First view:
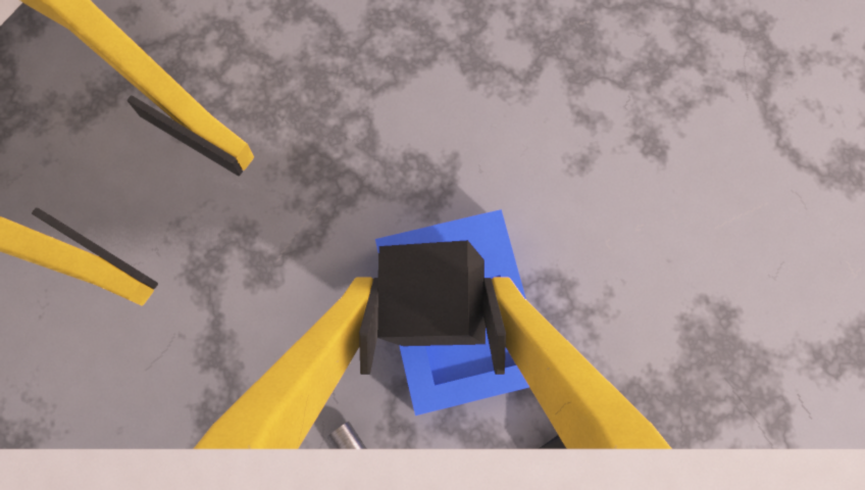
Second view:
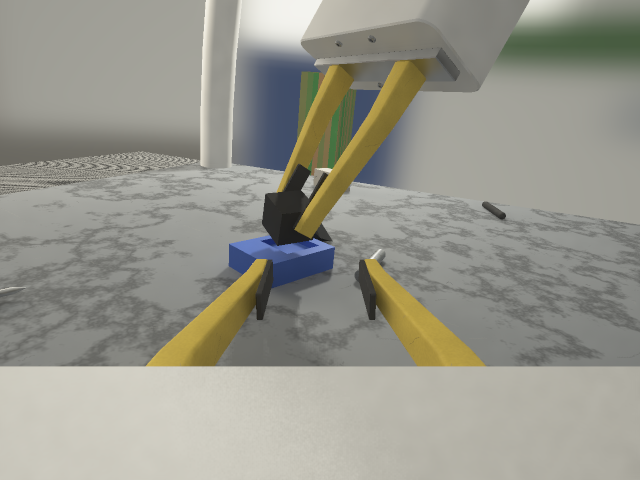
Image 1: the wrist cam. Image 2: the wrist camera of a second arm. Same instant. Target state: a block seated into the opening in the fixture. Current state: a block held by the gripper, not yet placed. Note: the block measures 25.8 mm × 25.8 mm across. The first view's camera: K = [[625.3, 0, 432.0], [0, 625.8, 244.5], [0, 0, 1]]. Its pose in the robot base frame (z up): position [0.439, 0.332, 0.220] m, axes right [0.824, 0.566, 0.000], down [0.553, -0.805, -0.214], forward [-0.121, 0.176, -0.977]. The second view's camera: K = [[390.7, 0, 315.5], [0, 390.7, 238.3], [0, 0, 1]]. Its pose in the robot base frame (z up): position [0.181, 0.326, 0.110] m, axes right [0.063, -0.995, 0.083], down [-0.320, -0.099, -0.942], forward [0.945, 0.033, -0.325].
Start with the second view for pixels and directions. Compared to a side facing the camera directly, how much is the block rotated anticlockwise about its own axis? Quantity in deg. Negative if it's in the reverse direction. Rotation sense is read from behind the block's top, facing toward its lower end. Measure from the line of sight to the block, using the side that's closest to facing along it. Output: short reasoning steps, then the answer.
Across its lower end, its midline runs from (269, 234) to (304, 229)
Square to the camera, that would run from (267, 228) to (306, 235)
So it's rolled about 30° anticlockwise
Answer: 30
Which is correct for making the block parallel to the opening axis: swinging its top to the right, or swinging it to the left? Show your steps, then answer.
Lower end at (287, 232)
20 mm back along its center line: (291, 206)
If it were straight, that would be at (288, 202)
The difference has a component of 2.6 px to the right
At about 1.55 px/mm, that's 2.6 / 1.55 = 1.7 mm
Its top leans asin(1.7 / 20) = 5° that way, so its lower end points to the left
Answer: Left
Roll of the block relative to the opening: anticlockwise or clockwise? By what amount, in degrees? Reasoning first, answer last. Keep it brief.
Across its lower end, its midline runs from (269, 234) to (304, 229)
Matched to the opening, that would run from (271, 237) to (301, 227)
So it's rolled about 14° clockwise
Answer: 14° clockwise
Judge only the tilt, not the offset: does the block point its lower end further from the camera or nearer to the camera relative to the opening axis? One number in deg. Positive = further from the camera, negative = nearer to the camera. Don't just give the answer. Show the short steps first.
If it were straight, the block would be seen about 72° from end-on
It's seen about 57° from end-on
Its top leans 72 - 57 = 15° nearer to the camera, so its lower end points further from the camera
Answer: 15
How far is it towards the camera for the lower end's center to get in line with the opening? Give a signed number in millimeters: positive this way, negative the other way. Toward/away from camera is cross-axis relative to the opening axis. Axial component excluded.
-10.4
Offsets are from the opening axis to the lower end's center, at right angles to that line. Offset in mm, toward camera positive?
10.4 mm
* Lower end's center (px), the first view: (443, 303)
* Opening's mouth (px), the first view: (468, 329)
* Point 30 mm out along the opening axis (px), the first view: (474, 320)
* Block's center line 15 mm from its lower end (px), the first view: (430, 294)
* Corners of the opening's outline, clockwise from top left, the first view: (413, 295), (500, 274), (524, 363), (434, 385)
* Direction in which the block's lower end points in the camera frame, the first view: [0.27, 0.25, 0.93]
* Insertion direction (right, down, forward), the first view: [0.00, 0.21, 0.98]
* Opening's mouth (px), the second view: (289, 243)
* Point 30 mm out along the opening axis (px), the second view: (292, 201)
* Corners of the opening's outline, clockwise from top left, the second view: (260, 240), (291, 233), (319, 245), (287, 253)
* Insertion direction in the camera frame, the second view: [-0.08, 0.94, 0.32]
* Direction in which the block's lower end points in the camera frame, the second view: [-0.18, 0.82, 0.55]
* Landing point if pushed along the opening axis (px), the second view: (286, 248)
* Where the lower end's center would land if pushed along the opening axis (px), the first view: (443, 307)
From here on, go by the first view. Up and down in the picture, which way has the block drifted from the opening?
Up
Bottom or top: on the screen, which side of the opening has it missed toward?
top
